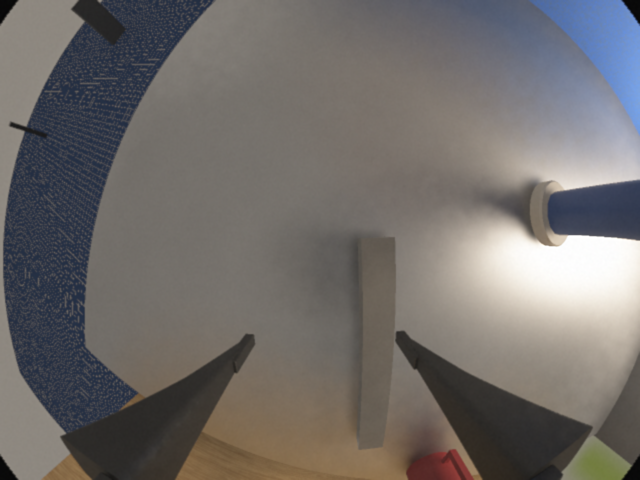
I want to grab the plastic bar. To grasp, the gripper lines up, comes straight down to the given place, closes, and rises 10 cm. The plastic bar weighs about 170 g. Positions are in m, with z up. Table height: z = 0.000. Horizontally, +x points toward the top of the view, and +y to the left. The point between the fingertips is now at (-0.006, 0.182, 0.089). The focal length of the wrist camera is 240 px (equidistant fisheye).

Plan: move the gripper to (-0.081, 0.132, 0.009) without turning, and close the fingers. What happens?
It's held firmly, and lifts cleanly.

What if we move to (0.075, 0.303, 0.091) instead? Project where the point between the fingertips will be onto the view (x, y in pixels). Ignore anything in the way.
(151, 213)

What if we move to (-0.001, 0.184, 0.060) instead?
(321, 317)

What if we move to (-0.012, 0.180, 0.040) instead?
(327, 321)

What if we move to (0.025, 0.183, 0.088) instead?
(323, 292)
